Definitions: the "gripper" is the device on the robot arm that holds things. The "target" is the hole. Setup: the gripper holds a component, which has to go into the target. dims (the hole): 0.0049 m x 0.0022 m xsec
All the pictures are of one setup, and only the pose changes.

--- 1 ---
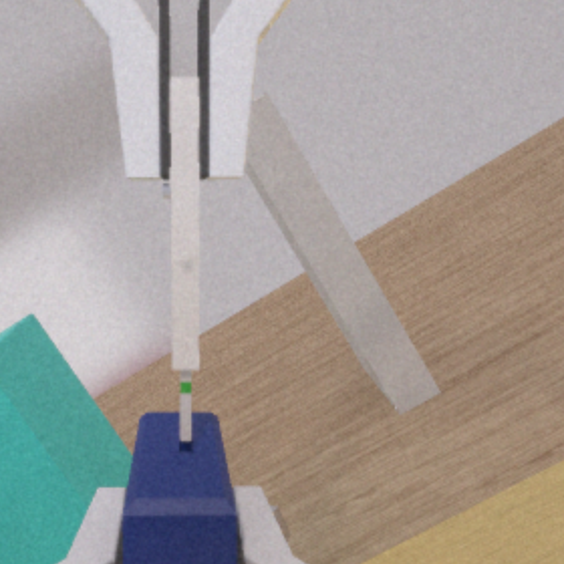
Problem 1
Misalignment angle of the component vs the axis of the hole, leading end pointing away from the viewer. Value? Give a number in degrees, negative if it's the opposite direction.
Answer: 0.0
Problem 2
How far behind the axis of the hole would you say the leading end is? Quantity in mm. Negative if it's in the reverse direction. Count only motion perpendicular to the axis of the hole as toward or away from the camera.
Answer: 0.0
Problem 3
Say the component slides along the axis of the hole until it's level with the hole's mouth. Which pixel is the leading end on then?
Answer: [185, 446]
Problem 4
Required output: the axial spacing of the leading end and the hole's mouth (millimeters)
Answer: 1.7

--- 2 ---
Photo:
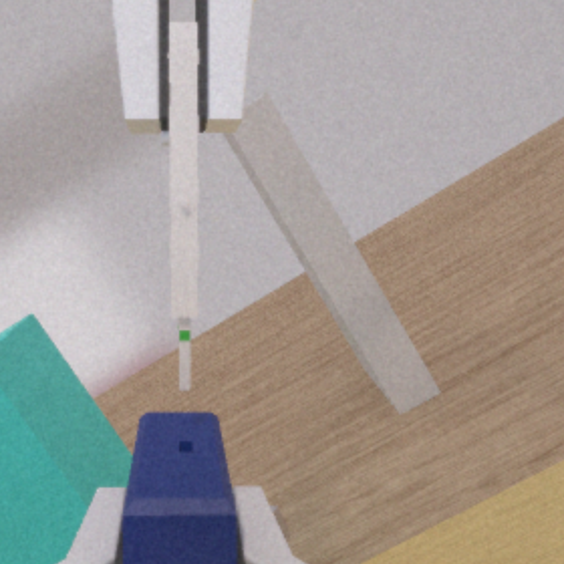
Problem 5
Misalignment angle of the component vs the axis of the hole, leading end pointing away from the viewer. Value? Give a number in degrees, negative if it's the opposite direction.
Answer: 0.0
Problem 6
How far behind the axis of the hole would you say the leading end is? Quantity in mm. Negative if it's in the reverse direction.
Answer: 1.6
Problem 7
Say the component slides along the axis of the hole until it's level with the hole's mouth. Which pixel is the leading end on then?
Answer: [184, 442]
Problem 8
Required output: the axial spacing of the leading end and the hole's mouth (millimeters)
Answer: 9.8

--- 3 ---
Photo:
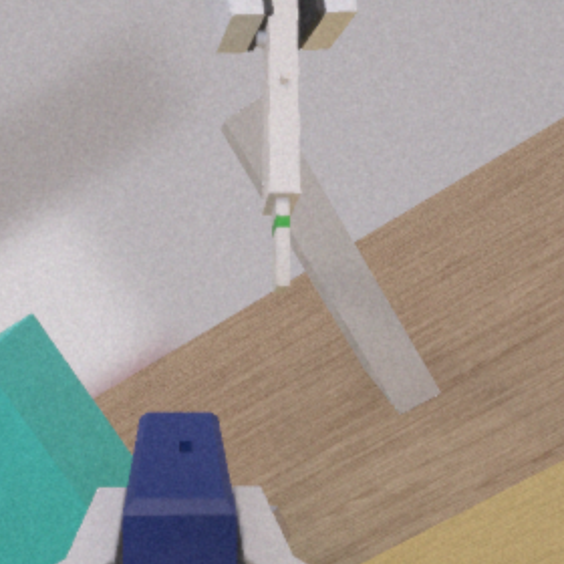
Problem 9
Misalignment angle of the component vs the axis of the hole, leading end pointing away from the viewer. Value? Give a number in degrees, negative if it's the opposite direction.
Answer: -23.2
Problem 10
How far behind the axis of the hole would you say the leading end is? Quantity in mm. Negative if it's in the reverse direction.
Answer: -11.5
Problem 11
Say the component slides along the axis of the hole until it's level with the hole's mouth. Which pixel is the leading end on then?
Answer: [277, 480]
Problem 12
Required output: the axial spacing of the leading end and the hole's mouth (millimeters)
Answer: 28.2

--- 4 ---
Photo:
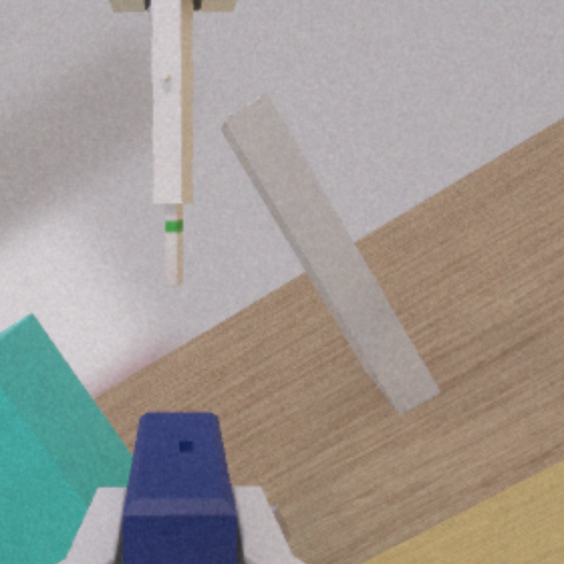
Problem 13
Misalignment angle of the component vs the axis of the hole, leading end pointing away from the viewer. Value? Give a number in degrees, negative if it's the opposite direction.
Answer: 0.0
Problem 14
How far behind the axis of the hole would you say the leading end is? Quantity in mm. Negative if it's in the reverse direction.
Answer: -1.9
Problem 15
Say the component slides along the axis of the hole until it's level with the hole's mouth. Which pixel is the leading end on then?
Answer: [176, 451]
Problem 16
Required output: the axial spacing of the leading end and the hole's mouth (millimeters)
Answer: 27.5

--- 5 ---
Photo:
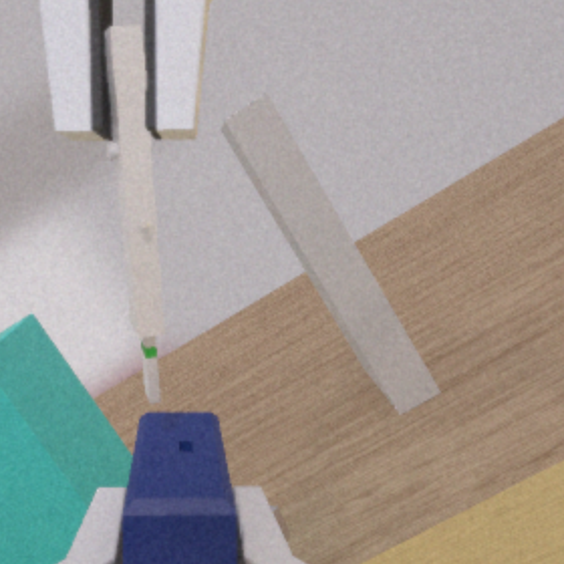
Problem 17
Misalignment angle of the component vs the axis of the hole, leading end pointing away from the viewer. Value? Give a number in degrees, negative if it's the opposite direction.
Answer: 9.6
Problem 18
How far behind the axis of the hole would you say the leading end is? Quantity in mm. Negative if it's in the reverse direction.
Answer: 1.3
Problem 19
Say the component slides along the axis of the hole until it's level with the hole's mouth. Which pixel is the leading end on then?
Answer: [153, 444]
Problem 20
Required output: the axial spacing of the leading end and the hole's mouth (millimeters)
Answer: 8.1

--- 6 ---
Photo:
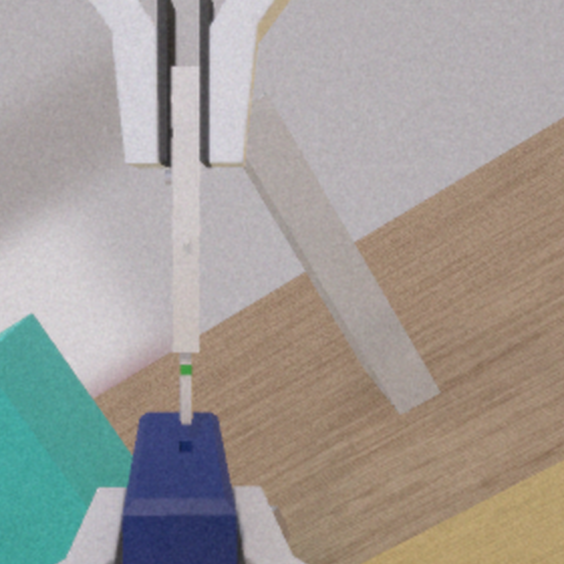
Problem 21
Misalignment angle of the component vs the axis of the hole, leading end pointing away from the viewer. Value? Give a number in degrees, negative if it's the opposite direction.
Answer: -0.8
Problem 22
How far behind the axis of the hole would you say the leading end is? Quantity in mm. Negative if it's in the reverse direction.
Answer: 2.1
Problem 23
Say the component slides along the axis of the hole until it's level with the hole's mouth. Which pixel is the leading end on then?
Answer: [186, 441]
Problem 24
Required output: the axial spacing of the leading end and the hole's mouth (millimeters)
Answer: 3.9

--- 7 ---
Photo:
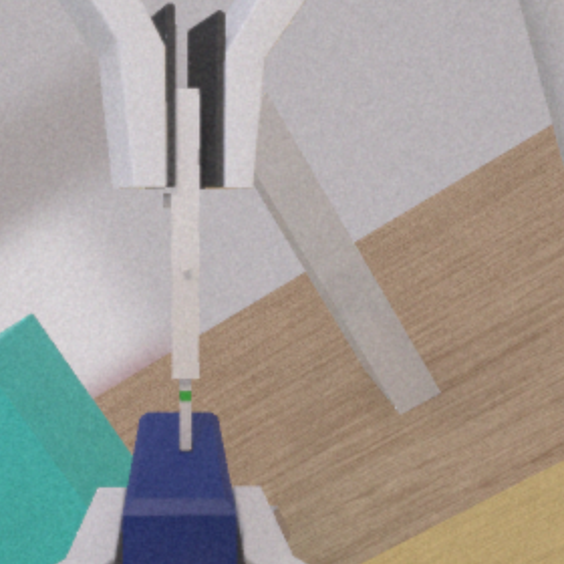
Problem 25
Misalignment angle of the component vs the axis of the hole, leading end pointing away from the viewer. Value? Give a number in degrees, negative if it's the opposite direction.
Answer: -0.2
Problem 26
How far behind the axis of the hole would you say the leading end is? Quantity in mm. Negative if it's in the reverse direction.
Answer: 0.1
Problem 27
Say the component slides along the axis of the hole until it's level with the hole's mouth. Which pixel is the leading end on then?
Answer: [185, 446]
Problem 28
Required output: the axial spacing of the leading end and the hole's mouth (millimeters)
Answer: 0.2

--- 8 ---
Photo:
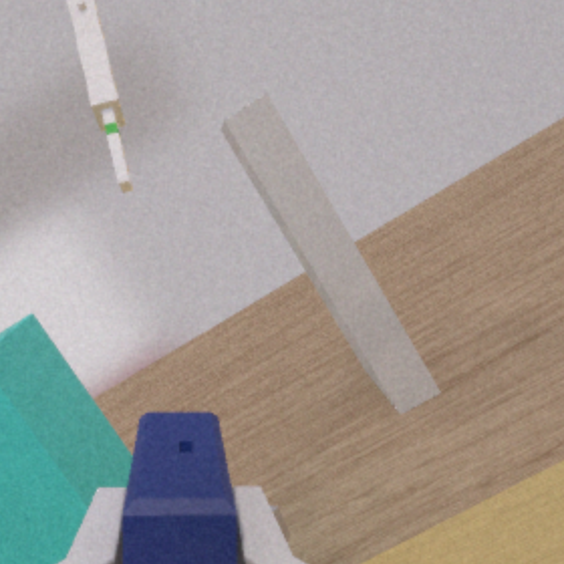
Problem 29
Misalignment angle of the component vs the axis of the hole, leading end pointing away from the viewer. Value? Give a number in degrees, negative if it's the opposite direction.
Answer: -22.4
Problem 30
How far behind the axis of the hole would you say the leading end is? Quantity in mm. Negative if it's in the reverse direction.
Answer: 0.6
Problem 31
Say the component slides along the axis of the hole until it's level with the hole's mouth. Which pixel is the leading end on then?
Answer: [130, 446]
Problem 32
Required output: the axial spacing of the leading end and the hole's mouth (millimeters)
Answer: 42.7
